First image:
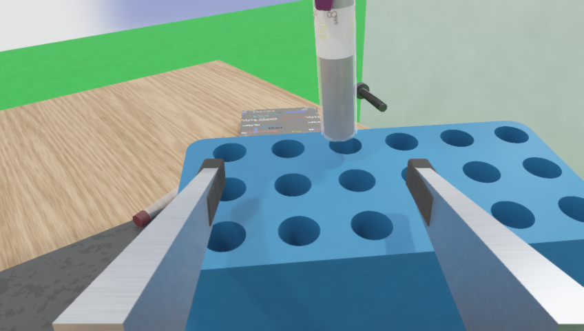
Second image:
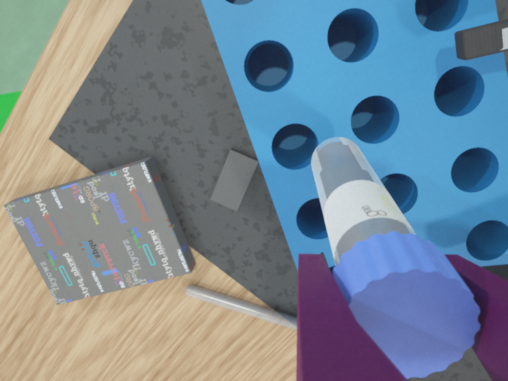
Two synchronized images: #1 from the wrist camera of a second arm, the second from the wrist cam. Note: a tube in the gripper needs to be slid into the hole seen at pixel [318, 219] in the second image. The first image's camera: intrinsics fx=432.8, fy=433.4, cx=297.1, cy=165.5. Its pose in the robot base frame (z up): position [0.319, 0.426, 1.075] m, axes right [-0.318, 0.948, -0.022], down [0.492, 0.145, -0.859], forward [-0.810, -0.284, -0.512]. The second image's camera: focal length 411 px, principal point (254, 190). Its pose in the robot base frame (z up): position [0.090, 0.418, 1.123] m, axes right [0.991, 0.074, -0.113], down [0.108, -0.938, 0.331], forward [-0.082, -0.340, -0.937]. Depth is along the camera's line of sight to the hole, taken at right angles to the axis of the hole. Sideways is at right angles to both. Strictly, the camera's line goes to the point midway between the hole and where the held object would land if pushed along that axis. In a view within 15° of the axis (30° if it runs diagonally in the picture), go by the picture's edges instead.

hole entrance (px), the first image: (288, 148)
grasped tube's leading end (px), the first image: (339, 133)
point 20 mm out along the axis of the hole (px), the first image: (287, 119)
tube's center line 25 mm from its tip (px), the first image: (337, 92)
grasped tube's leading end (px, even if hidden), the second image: (336, 160)
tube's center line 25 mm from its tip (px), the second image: (346, 184)
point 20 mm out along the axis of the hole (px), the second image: (324, 237)
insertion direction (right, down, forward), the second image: [0.03, -0.30, 0.95]
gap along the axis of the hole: 16.8 mm
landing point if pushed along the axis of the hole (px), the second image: (329, 151)
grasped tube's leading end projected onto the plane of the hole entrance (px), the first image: (338, 158)
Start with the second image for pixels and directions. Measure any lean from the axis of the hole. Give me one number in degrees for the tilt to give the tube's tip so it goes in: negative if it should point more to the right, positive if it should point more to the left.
+3°
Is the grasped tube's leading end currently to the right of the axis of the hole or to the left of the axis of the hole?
right
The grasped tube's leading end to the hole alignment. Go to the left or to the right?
left
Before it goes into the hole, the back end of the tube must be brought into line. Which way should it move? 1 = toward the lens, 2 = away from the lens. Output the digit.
1
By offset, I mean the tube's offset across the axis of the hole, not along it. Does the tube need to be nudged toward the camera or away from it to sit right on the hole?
Away from it
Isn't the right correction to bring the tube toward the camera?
No
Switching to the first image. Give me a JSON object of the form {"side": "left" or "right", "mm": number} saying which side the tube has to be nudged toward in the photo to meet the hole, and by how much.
{"side": "left", "mm": 29.5}
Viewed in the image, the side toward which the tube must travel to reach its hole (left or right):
Left
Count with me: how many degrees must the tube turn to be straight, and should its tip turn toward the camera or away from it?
2 degrees, away from the camera.
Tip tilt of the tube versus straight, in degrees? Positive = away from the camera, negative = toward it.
-2°
